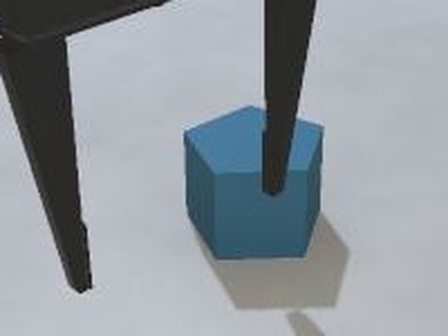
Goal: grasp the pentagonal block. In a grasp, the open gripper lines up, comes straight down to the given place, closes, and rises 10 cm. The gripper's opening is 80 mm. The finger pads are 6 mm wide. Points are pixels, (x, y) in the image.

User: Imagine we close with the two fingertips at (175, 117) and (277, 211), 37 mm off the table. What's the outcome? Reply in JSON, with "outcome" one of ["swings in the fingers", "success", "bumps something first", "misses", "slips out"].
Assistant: {"outcome": "success"}
